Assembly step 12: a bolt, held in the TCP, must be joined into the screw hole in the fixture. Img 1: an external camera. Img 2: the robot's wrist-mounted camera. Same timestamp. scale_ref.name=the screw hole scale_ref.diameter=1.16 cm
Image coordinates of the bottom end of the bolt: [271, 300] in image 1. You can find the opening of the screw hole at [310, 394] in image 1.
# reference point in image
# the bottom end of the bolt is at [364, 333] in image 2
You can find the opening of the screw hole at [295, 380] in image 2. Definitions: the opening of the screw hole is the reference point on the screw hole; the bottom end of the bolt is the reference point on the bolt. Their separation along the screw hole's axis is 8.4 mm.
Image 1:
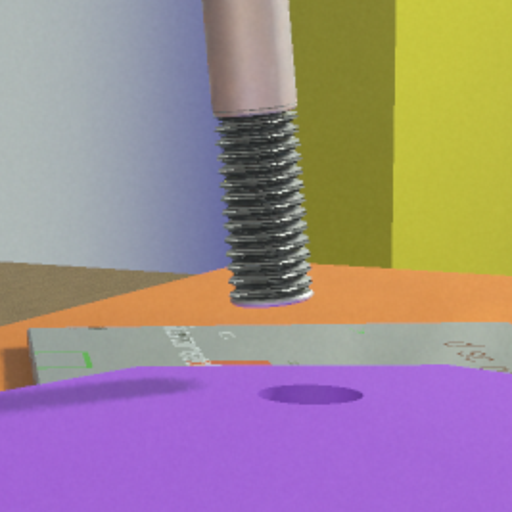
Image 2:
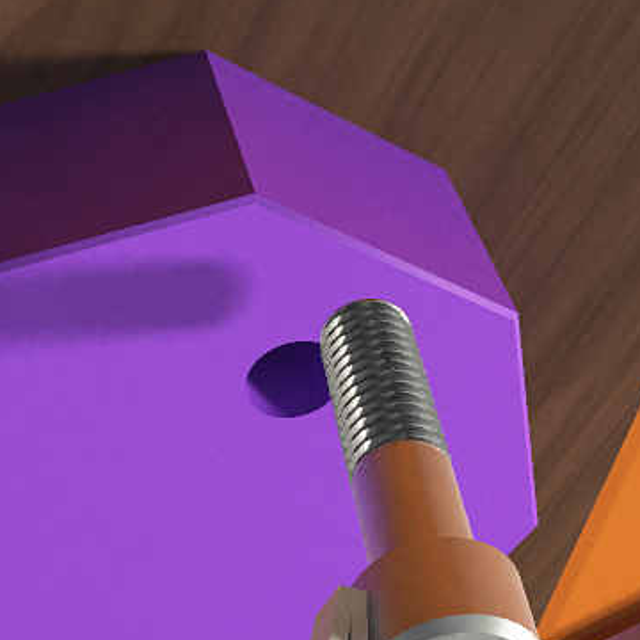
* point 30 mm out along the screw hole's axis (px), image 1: [313, 119]
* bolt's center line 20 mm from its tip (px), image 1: [256, 128]
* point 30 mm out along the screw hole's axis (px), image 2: [360, 577]
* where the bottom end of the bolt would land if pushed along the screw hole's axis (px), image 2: [345, 284]
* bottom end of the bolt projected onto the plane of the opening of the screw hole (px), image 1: [271, 372]
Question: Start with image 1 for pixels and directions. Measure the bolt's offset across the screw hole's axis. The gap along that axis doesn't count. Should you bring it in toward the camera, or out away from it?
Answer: In toward the camera
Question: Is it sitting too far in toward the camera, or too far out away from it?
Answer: Too far out away from it
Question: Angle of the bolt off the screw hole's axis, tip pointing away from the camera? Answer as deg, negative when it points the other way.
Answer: +2
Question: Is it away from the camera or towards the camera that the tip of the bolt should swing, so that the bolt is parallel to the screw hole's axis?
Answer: towards
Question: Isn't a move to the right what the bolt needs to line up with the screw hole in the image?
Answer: Yes
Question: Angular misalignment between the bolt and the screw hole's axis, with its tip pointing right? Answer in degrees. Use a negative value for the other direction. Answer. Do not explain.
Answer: +6
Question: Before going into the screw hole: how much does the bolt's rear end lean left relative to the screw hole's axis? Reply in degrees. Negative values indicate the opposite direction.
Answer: +6
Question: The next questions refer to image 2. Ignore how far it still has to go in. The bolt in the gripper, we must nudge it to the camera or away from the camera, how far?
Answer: Away from the camera, 11.0 mm.
